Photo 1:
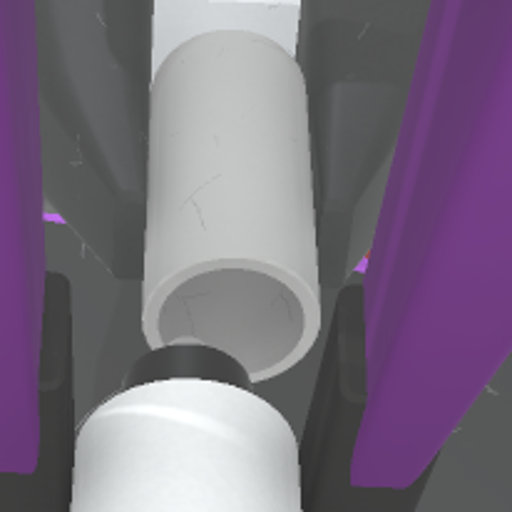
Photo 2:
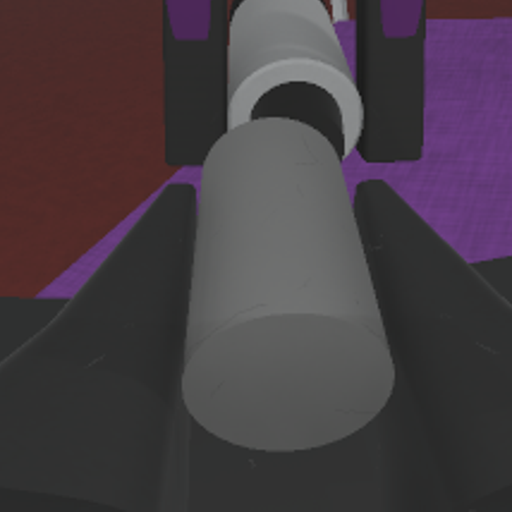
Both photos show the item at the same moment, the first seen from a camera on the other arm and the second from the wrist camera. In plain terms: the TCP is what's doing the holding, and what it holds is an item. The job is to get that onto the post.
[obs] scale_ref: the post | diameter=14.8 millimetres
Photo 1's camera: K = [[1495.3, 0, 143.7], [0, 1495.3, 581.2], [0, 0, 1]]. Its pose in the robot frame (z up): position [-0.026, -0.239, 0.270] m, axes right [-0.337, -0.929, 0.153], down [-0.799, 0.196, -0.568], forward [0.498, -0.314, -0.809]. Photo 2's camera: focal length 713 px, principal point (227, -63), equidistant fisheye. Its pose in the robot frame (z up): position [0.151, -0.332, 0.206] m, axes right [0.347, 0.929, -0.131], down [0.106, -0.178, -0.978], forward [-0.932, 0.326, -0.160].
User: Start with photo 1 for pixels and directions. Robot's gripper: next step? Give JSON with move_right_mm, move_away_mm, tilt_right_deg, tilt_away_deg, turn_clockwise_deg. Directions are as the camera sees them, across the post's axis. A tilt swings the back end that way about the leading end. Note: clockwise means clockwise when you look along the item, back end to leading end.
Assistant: {"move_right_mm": -4.7, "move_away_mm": 0.6, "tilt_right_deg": 0, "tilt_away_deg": 2, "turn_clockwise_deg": 0}

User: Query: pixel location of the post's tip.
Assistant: (186, 352)

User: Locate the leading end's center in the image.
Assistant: (231, 324)

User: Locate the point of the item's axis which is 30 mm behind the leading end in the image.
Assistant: (228, 144)

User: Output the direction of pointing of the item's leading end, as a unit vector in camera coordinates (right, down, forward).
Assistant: [-0.02, 0.80, -0.59]

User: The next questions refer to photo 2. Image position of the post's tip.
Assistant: (303, 170)

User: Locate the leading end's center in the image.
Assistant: (271, 178)

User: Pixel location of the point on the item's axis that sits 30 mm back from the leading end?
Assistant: (283, 326)

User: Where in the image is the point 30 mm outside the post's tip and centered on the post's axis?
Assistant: (326, 313)

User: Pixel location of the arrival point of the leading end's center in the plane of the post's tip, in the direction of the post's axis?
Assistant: (270, 165)

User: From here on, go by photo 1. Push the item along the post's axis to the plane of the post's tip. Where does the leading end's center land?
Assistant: (231, 347)
